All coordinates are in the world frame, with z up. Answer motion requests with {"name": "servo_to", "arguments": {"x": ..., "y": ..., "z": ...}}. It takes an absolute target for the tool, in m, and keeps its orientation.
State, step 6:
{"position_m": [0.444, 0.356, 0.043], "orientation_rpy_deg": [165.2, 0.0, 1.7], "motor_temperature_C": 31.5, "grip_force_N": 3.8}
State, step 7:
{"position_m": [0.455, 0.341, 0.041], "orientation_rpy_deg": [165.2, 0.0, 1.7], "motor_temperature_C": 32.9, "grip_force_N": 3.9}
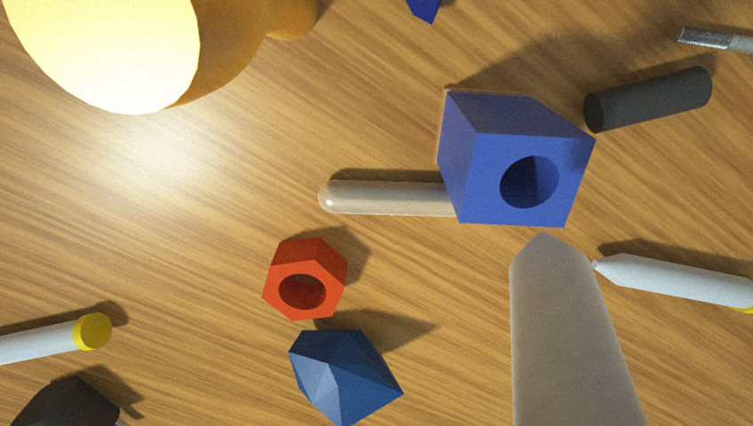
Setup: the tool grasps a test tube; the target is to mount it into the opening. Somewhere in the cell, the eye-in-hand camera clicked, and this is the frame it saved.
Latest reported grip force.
3.9 N
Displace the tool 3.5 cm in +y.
{"name": "servo_to", "arguments": {"x": 0.455, "y": 0.376, "z": 0.041}}
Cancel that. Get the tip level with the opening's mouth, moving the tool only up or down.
{"name": "servo_to", "arguments": {"x": 0.455, "y": 0.341, "z": 0.015}}
